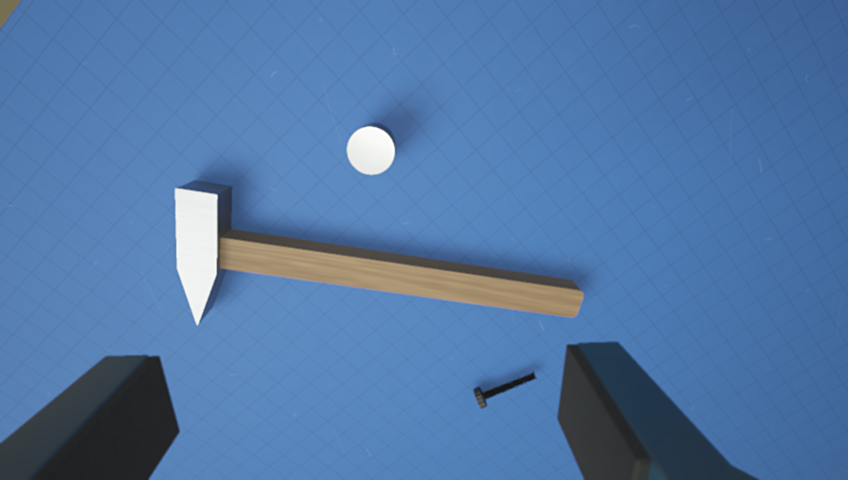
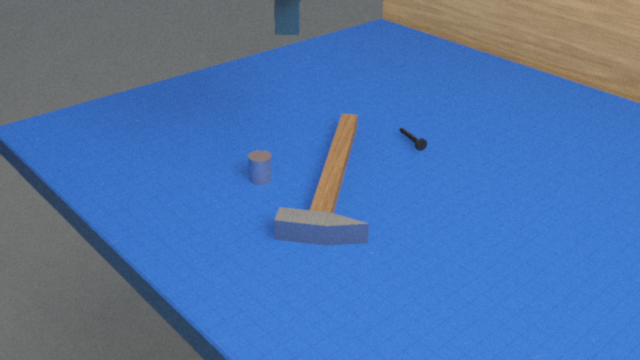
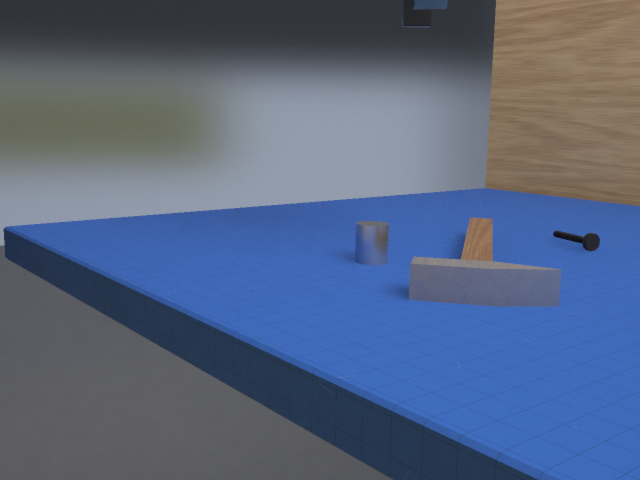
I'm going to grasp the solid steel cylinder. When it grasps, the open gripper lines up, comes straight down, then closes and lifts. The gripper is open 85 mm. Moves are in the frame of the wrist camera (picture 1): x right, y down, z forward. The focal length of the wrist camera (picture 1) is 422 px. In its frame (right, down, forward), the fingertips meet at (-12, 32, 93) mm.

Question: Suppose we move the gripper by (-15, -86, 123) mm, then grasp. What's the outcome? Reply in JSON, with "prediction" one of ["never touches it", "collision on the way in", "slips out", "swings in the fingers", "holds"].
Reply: {"prediction": "holds"}
